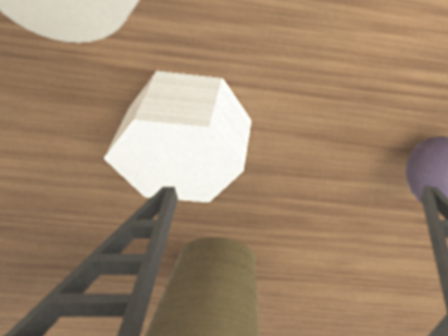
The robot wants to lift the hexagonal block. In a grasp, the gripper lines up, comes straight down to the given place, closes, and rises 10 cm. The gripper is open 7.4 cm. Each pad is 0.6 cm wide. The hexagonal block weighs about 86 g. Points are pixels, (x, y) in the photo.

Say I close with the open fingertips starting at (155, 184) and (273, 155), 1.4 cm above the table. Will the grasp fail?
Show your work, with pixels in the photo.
Way in: clear.
The fingers overlap it by 2.0 cm from their tips.
They only catch its edge, so the first finger pushes it aside.
Answer: Yes
